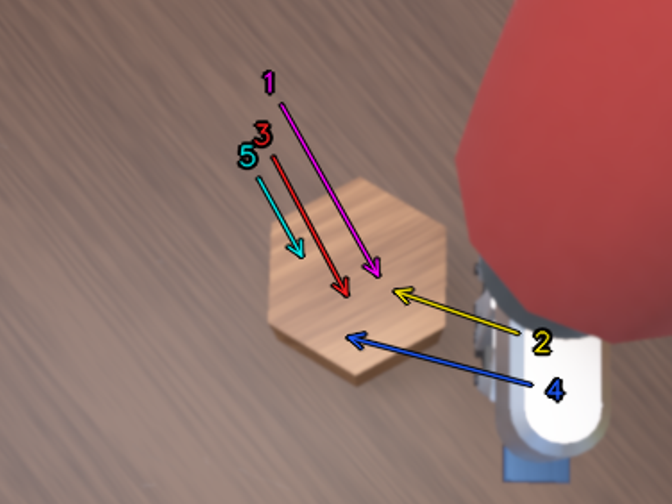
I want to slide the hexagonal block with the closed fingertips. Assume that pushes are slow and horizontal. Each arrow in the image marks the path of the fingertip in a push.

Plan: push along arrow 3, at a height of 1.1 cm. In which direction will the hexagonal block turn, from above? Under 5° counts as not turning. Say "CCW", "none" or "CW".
CCW
